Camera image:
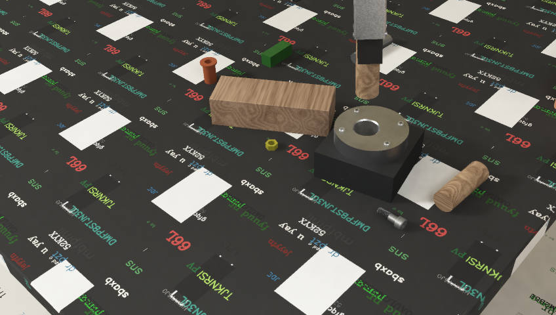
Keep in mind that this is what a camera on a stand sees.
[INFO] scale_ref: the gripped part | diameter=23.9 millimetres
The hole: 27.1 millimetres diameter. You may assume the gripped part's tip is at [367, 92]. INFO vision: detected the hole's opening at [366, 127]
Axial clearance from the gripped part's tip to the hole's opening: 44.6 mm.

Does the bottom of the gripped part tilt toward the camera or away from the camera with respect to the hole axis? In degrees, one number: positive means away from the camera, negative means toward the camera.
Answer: +2
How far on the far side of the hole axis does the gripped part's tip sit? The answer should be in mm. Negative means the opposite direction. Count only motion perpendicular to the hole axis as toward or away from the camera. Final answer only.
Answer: +1.1
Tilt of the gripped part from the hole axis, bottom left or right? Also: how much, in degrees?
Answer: right, 2 degrees
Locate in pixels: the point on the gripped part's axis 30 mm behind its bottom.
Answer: [367, 68]
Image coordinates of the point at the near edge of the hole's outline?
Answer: [365, 135]
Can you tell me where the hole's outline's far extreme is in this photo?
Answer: [366, 119]
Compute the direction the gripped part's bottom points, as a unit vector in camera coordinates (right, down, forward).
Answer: [0.07, 0.74, 0.66]
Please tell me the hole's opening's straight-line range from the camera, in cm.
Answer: 69.0 cm
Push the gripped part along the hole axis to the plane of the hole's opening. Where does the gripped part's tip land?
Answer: [364, 126]
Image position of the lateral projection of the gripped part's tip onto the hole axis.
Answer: [368, 93]
